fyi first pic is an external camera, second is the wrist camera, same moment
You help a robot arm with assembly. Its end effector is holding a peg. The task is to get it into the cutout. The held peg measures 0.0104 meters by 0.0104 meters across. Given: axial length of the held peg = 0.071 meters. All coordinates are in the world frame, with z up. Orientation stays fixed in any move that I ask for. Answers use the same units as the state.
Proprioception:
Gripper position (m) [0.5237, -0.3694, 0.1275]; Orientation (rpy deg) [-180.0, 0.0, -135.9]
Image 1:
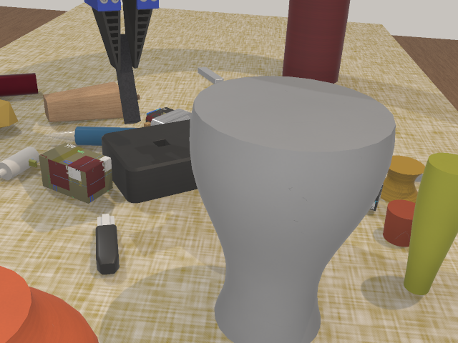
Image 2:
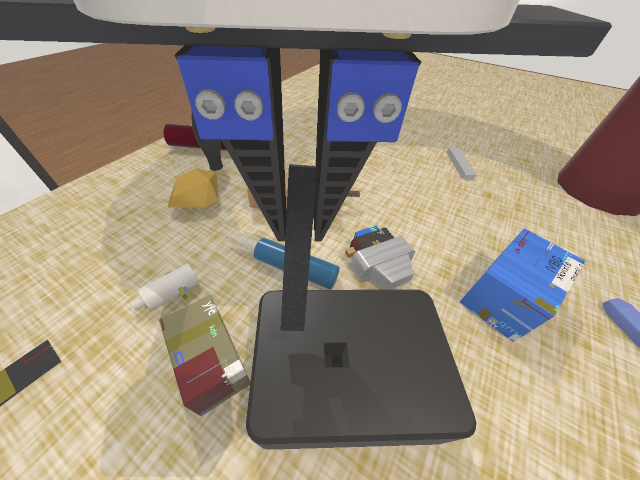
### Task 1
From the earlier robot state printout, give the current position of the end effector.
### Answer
[0.5237, -0.3694, 0.1275]
